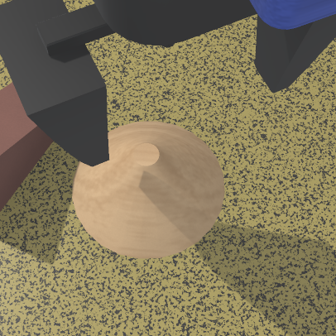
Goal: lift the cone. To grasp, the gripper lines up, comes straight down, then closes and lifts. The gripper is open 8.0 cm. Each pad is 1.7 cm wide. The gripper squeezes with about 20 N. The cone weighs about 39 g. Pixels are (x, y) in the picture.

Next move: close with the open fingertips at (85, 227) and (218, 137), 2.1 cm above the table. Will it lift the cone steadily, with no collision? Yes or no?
No
